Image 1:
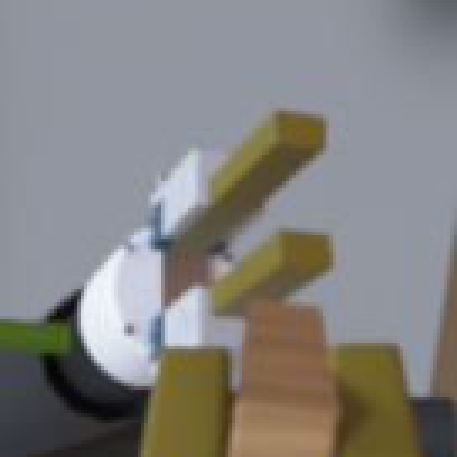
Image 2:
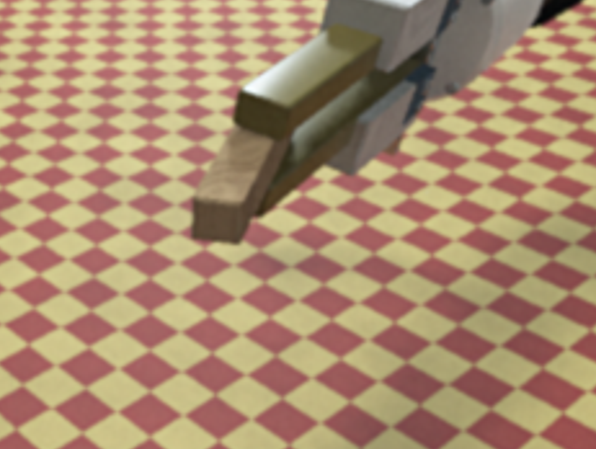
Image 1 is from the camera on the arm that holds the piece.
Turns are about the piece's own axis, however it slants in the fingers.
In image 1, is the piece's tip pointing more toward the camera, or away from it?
away

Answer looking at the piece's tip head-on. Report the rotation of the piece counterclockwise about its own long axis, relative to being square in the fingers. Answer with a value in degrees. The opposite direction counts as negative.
8

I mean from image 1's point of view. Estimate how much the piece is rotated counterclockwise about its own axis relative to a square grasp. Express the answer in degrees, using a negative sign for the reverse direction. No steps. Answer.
-8
